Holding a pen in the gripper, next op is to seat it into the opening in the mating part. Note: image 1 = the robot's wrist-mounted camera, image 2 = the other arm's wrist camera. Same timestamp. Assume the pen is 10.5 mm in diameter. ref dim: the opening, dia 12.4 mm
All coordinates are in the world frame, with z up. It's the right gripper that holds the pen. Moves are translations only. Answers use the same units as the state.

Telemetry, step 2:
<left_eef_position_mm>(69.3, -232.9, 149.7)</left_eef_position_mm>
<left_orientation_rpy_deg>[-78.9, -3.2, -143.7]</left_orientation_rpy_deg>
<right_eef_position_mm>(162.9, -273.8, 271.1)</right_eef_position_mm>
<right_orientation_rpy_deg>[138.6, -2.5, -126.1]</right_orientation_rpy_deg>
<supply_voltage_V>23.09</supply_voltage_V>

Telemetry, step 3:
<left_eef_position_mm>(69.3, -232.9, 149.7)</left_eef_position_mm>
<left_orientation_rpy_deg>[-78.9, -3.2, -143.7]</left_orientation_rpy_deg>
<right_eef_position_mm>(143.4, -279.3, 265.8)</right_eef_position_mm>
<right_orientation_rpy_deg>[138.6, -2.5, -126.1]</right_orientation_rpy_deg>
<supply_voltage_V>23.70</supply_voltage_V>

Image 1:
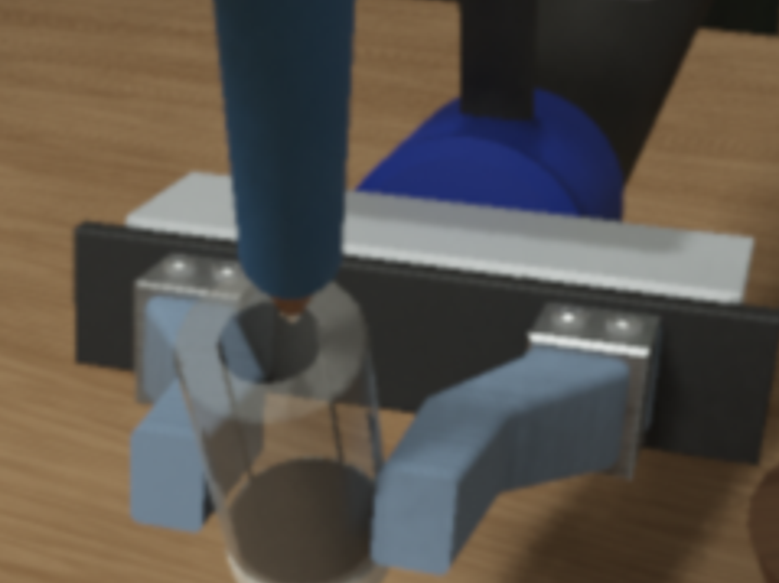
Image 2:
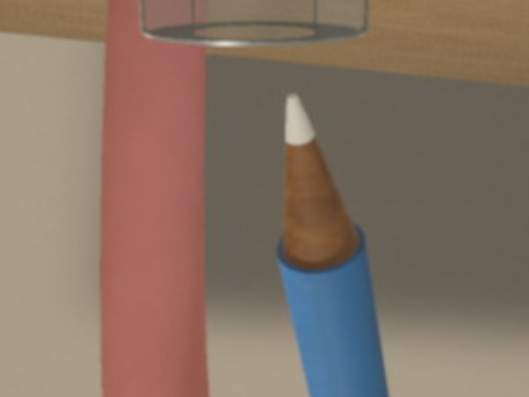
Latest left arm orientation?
[-78.9, -3.2, -143.7]
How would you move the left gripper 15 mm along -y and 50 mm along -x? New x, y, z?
(19.3, -247.9, 149.7)
